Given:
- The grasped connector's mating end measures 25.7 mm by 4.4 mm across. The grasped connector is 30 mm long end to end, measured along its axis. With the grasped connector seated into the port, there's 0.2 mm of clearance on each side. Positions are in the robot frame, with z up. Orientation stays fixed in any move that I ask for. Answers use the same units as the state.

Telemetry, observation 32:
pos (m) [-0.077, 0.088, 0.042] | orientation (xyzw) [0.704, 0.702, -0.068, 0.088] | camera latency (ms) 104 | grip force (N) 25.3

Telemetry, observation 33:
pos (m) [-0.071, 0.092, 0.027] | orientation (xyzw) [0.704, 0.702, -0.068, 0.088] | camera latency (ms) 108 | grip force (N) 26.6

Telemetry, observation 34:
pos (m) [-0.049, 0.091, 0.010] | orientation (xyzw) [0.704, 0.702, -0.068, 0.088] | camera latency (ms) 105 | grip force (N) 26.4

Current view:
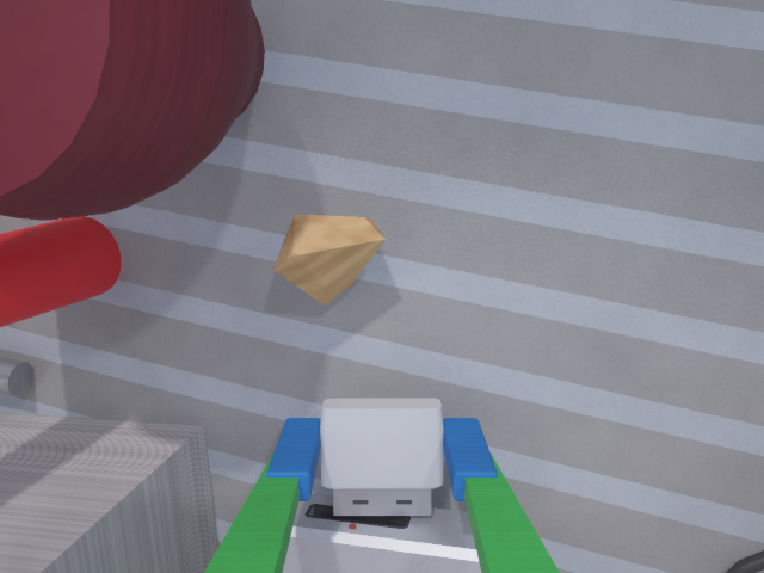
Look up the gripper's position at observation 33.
[-0.071, 0.092, 0.027]
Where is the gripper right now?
[-0.049, 0.091, 0.010]
